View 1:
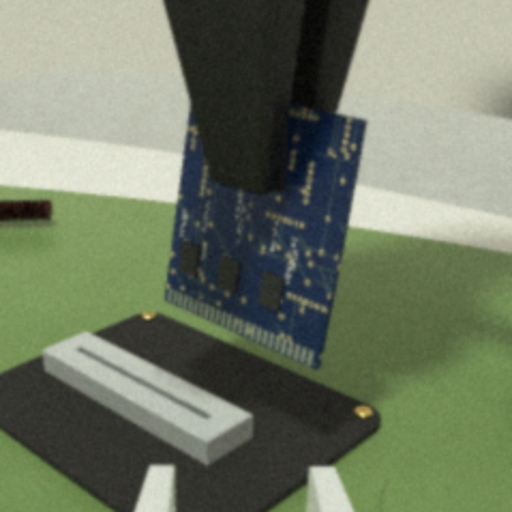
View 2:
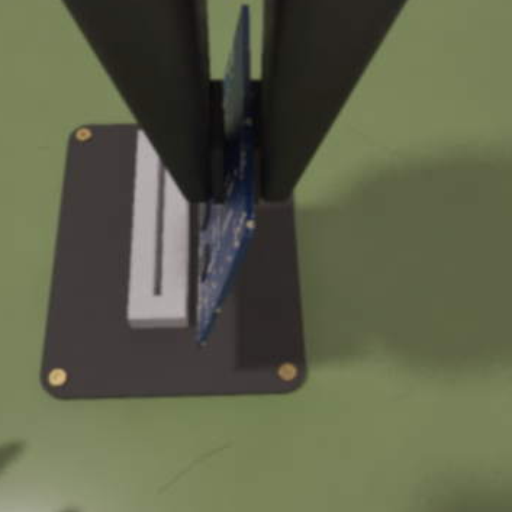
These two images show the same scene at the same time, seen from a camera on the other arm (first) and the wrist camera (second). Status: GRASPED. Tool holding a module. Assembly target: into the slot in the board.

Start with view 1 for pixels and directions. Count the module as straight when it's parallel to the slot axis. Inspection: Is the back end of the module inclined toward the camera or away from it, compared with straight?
The back end is inclined 7° away from the camera.
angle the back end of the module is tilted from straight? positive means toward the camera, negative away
-7°
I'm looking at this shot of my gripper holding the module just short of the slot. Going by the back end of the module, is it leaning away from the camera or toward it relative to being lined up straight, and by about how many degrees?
Away from the camera, 7°
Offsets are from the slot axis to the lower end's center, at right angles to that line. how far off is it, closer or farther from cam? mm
closer, 7 mm
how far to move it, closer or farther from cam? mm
farther, 7 mm
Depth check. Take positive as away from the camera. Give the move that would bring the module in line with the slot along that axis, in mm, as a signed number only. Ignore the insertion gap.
+7
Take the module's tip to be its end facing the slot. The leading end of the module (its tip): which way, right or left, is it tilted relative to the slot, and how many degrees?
Left, 9°
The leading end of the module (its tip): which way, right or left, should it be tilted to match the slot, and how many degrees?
Right, 9°
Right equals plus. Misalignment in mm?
25 mm
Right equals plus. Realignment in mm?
-25 mm
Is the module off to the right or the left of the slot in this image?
The right
